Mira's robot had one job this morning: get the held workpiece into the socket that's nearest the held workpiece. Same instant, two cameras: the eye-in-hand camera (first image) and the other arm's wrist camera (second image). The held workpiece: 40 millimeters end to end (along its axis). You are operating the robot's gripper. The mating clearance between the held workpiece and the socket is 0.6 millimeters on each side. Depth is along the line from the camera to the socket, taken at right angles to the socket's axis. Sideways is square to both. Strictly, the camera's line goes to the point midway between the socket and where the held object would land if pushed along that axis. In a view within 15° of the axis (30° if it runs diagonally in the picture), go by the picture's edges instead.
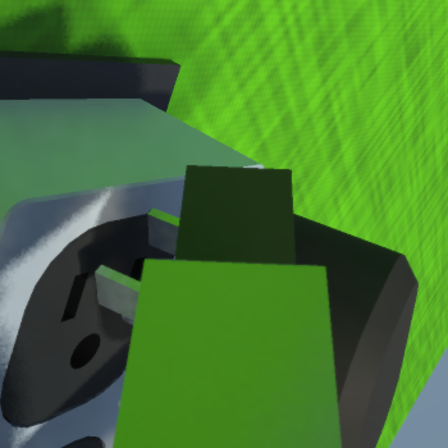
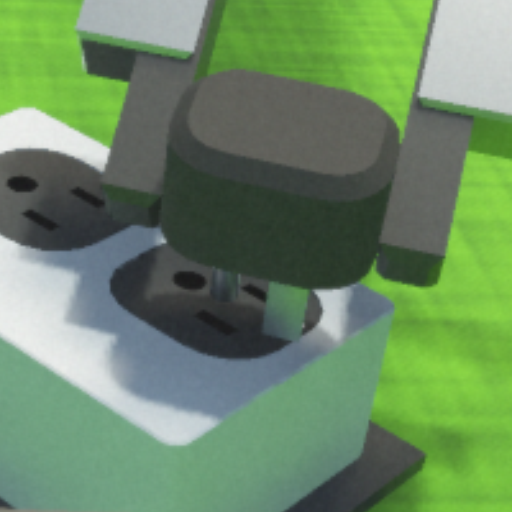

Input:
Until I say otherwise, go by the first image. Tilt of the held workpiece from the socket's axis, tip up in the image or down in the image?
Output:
down
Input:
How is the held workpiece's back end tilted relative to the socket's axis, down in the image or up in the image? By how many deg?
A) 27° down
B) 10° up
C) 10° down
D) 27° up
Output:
B
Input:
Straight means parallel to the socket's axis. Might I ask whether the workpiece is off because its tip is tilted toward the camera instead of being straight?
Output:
Yes
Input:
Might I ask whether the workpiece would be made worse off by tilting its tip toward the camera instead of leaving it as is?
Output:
Yes
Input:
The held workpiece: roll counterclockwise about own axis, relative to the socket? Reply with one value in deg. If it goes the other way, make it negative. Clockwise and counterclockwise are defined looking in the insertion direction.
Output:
+27
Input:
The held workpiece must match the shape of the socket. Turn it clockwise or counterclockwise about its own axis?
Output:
clockwise
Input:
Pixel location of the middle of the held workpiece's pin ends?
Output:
[126, 277]
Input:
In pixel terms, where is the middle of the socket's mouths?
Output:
[96, 317]
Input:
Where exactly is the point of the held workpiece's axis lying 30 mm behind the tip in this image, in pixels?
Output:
[314, 362]
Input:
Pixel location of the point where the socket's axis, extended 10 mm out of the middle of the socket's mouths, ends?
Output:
[142, 354]
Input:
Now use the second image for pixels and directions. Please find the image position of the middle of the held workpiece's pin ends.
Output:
[258, 302]
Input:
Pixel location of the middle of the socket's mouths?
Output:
[215, 295]
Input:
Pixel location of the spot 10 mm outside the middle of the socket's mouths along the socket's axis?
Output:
[223, 246]
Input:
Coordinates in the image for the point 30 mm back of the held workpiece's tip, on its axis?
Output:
[279, 168]
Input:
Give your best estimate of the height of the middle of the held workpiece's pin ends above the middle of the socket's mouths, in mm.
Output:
3.1 mm
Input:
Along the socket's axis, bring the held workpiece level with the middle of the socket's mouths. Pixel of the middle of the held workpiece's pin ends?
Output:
[255, 318]
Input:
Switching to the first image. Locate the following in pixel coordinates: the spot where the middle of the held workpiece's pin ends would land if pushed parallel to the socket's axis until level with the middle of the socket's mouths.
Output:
[112, 267]
